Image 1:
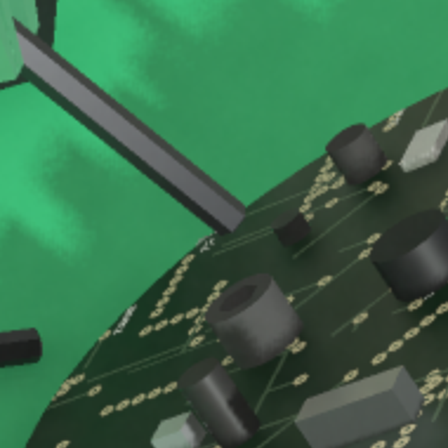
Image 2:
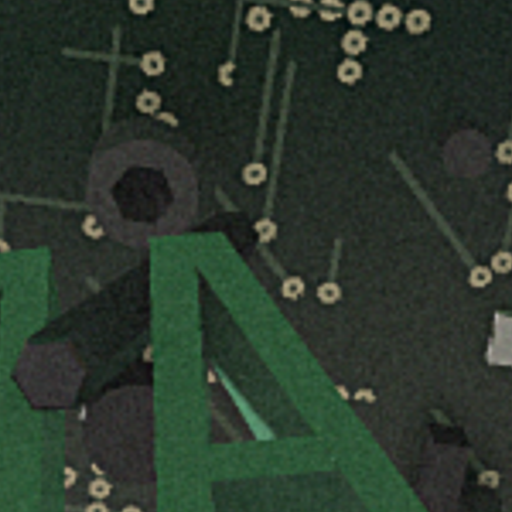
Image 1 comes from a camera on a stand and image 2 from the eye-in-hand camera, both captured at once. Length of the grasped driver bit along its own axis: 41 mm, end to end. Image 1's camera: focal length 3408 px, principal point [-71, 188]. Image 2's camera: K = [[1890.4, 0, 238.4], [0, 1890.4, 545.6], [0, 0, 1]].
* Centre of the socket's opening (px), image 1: [237, 298]
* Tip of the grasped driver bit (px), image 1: [234, 221]
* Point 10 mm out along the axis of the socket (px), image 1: [178, 211]
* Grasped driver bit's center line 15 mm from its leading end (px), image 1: [116, 126]
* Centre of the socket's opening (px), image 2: [143, 194]
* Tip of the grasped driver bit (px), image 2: [233, 236]
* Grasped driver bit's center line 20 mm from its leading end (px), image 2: [161, 291]
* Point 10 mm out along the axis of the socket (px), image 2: [140, 247]
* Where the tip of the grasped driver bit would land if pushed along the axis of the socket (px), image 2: [231, 212]
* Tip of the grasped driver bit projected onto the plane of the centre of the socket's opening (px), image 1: [261, 261]
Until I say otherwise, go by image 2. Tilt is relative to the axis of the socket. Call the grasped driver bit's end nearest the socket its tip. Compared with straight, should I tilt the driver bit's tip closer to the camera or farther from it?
Closer to the camera.
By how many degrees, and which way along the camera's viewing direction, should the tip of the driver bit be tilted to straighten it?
11° toward the camera
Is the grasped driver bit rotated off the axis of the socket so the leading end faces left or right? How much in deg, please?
12° right
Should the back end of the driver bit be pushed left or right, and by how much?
Right, 12°
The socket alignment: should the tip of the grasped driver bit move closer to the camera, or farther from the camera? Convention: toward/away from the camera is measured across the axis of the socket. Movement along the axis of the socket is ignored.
Closer
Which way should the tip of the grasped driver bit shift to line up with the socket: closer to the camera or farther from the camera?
Closer
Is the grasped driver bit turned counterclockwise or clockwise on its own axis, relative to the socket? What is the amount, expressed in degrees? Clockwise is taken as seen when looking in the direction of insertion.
13° counterclockwise
